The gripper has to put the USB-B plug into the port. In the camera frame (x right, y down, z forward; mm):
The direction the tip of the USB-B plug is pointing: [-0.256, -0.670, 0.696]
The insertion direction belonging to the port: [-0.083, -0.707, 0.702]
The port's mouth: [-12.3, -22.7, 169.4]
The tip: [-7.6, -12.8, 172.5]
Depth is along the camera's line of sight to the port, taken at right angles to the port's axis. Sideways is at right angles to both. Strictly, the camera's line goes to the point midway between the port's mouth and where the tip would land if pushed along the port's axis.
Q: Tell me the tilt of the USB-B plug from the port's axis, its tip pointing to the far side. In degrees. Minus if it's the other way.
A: 1

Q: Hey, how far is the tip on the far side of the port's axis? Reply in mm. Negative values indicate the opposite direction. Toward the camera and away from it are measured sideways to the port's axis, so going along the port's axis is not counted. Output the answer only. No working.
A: 9.2

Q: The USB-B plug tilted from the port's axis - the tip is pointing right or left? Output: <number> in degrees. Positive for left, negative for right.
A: 10

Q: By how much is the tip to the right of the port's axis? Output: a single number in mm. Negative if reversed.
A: 4.1
